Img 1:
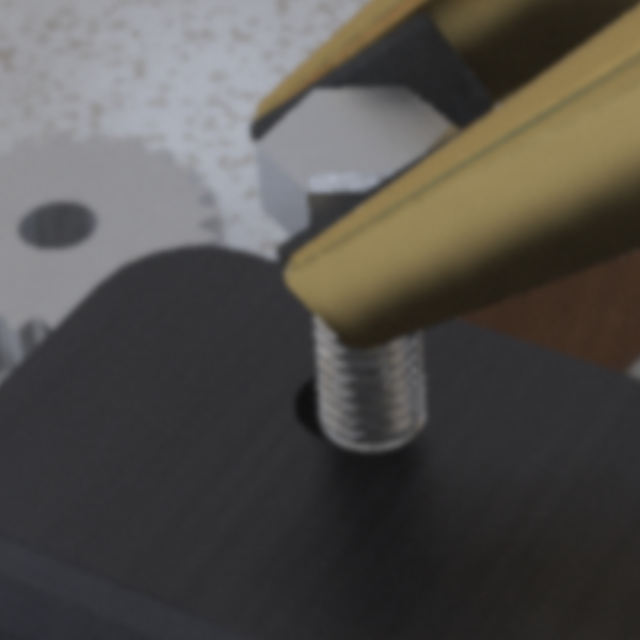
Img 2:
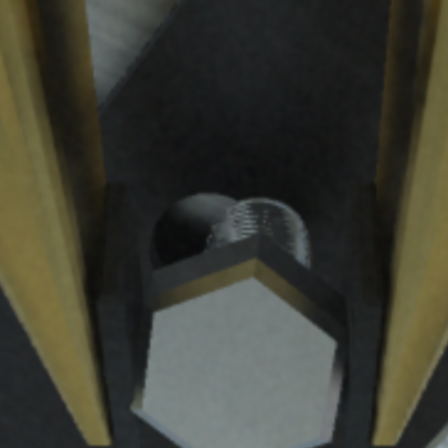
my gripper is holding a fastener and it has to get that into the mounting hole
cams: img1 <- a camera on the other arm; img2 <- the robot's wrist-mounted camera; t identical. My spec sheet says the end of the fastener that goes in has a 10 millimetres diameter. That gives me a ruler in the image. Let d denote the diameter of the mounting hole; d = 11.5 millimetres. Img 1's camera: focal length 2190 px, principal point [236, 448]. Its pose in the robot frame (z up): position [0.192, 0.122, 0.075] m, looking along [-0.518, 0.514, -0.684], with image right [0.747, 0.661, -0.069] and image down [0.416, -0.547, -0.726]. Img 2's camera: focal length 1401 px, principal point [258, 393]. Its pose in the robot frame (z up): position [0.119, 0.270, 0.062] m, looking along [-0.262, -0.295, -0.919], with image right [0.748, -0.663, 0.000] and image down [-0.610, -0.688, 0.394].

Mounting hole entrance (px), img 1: [352, 404]
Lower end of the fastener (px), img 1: [372, 421]
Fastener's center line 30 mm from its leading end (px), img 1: [360, 154]
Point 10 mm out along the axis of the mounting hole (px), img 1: [348, 325]
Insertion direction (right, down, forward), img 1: [0.07, 0.73, 0.68]
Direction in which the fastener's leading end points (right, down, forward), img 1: [0.07, 0.76, 0.64]
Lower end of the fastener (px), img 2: [260, 246]
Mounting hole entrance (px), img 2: [208, 251]
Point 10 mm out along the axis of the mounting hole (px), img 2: [204, 285]
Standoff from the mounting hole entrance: 2 mm
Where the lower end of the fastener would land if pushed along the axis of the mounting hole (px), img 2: [260, 239]
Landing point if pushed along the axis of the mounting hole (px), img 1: [373, 437]
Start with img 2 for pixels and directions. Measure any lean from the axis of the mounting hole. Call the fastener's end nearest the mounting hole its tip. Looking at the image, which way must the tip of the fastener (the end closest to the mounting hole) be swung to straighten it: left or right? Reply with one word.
left
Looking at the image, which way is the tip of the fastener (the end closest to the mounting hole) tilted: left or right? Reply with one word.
right
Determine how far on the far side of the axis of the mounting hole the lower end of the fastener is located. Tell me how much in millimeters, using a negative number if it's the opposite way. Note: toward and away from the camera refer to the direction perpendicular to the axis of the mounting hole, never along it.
-1
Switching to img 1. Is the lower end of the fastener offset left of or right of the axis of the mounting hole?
Right
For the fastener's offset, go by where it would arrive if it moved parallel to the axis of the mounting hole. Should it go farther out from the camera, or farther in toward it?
Farther out from the camera, 5 mm.
